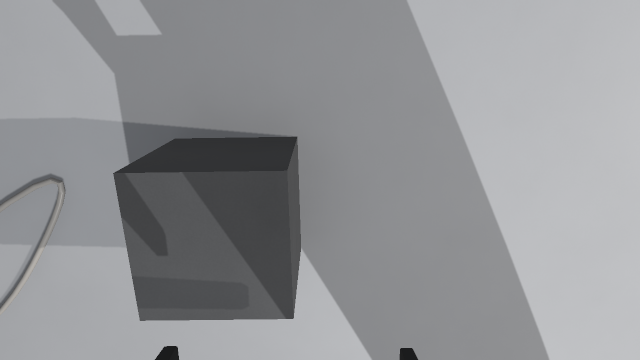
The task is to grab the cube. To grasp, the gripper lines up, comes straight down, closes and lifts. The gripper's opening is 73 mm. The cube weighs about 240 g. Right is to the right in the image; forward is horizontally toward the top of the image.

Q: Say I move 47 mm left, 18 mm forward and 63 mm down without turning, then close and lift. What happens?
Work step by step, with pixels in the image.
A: Open fingertips: [121, 228] and [276, 230]
Their height above the table: 34 mm
Way in: a finger hits the cube at [269, 272].
Answer: A finger hits the cube on the way in.
